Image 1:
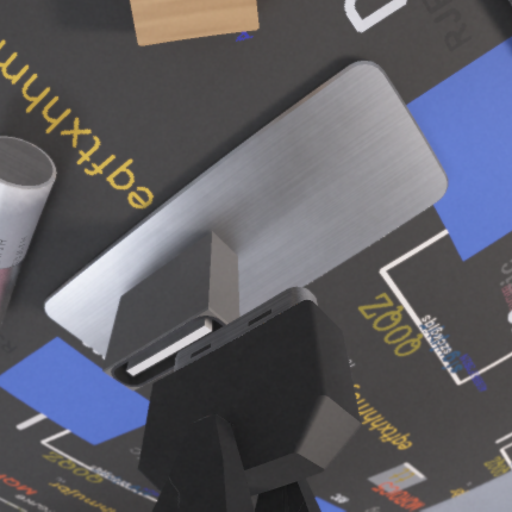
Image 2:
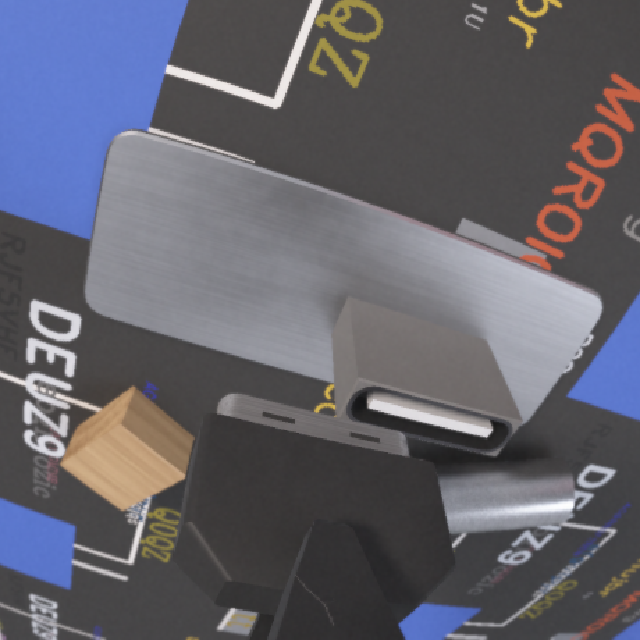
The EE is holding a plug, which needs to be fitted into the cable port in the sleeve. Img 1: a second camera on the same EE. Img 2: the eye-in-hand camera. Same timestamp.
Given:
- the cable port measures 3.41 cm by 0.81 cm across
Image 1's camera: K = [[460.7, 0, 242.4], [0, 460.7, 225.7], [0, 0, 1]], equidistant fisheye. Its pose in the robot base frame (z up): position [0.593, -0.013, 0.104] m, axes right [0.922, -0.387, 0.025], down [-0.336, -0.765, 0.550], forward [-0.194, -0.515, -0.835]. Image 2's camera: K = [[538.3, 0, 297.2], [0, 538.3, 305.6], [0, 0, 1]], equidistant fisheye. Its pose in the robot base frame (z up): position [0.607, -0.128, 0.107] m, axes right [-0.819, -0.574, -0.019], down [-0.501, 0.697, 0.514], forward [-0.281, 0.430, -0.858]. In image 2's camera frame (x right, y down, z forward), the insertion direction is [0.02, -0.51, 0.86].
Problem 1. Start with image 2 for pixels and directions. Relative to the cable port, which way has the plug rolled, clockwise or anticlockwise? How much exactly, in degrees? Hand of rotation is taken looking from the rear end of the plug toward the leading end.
anticlockwise, 0.5°

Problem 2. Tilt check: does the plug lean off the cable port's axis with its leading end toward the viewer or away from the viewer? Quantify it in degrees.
toward, 2.0°

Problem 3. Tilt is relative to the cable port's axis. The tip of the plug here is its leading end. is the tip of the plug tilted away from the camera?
no

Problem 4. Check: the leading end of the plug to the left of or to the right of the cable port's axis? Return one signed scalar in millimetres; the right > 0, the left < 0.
-21.6

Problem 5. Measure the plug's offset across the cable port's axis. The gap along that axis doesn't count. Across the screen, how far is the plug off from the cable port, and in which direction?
21.6 mm to the left

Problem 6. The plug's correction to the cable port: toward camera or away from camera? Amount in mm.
Away from camera, 10.9 mm.
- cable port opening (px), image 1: (166, 355)
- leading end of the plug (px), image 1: (242, 332)
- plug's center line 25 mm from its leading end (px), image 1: (240, 440)
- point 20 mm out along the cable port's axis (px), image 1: (157, 425)
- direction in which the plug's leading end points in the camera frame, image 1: [0.01, -0.54, 0.84]
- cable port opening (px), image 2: (434, 422)
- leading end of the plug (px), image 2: (314, 428)
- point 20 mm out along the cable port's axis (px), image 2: (453, 503)
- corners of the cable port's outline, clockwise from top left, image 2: (362, 385), (514, 425), (494, 452), (345, 417)
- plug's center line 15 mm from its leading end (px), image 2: (315, 498)
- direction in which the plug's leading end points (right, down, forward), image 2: [0.01, -0.54, 0.84]
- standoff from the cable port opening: 8.0 mm
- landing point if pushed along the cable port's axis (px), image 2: (314, 397)
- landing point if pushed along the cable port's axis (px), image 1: (241, 305)

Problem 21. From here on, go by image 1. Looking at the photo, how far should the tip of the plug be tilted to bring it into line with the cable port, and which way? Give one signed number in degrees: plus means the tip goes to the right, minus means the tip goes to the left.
-2.0°

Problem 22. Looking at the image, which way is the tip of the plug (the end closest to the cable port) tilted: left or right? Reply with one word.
right
